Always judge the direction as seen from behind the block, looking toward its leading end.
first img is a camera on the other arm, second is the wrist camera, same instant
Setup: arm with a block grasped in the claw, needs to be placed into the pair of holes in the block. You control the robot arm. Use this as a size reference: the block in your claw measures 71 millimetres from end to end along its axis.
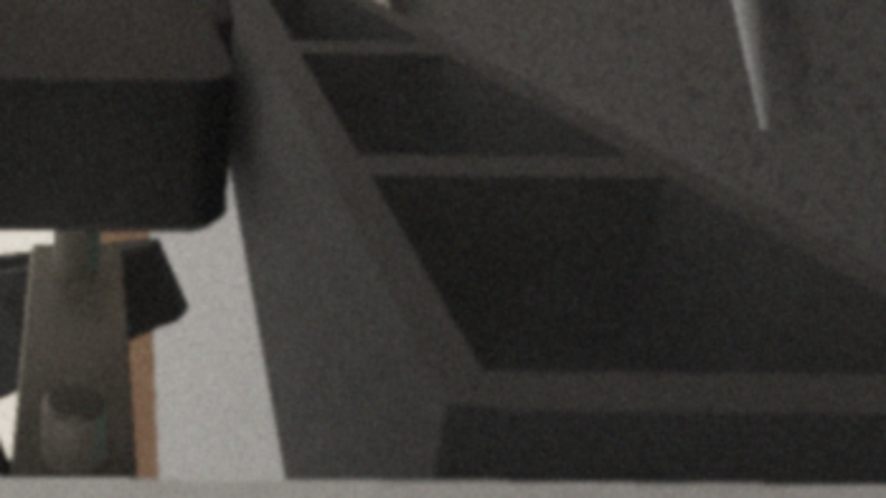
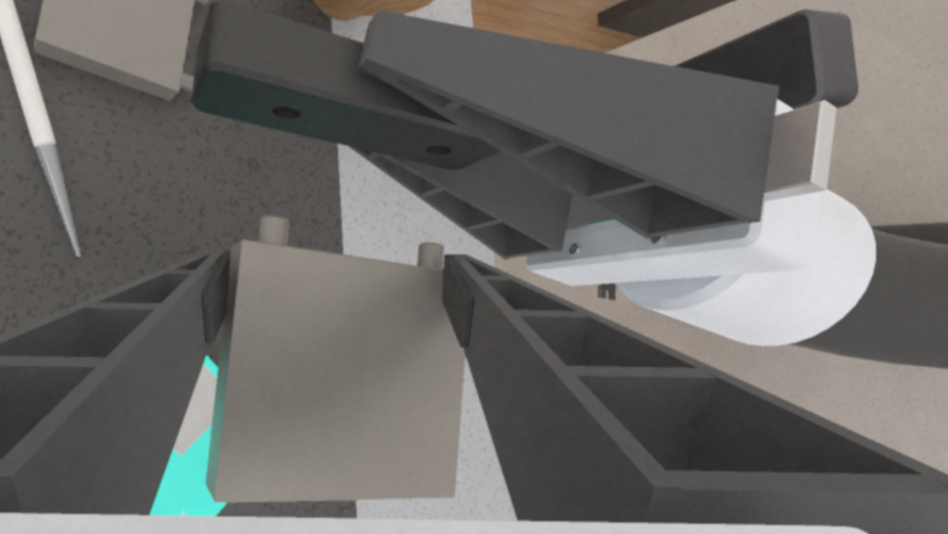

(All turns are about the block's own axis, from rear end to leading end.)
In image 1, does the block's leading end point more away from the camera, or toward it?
Toward
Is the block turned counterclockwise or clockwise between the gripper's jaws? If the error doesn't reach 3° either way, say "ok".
Clockwise
